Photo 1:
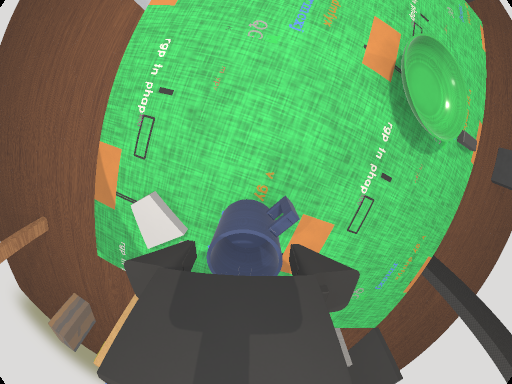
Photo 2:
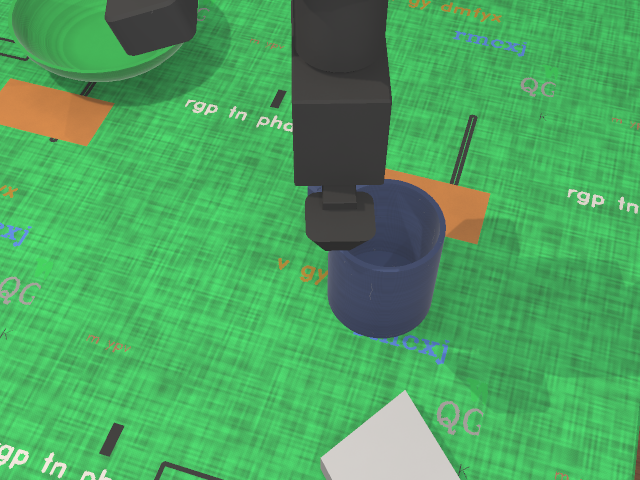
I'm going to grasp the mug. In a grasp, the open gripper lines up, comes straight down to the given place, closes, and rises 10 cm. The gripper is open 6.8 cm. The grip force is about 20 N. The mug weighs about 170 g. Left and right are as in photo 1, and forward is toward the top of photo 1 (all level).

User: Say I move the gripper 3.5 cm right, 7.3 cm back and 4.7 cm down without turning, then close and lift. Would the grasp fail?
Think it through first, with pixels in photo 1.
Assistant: Open fingertips: (248, 281) and (308, 280)
Their height above the table: 5.9 cm
Way in: a finger hits the mug at (247, 288).
Answer: Yes
